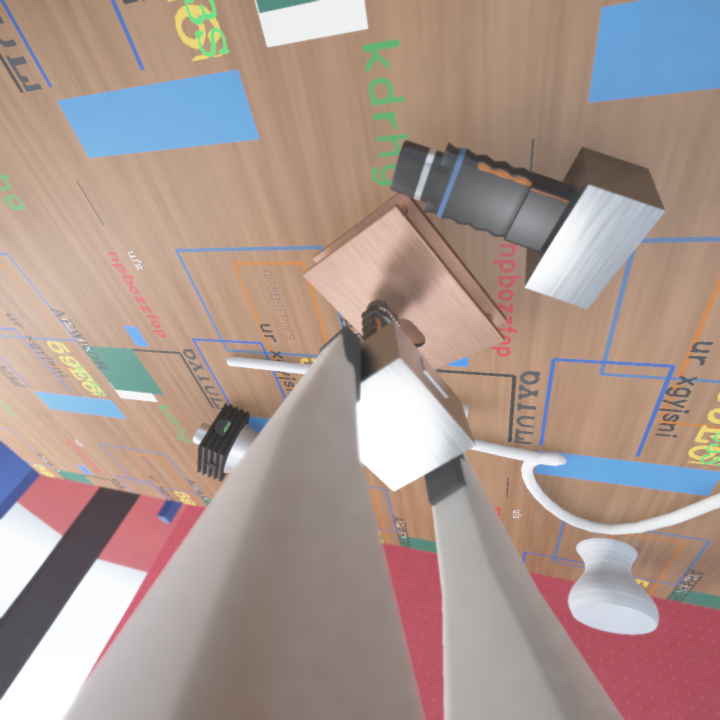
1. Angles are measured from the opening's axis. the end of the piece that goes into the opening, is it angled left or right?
left
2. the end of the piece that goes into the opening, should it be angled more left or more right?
right
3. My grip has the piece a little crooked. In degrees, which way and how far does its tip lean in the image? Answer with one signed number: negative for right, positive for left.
12°
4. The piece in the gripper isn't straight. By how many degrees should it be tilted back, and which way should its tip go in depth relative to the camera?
18°, tip toward the camera
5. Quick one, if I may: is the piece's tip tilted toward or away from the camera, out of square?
Away
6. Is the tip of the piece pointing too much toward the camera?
No
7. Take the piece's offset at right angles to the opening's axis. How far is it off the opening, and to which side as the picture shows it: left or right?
12.2 mm to the left
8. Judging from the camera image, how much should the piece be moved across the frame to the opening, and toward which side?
12.2 mm toward the right
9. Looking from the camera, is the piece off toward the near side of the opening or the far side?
Near side
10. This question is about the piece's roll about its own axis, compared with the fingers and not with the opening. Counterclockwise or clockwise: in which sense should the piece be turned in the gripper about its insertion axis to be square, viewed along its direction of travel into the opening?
Counterclockwise
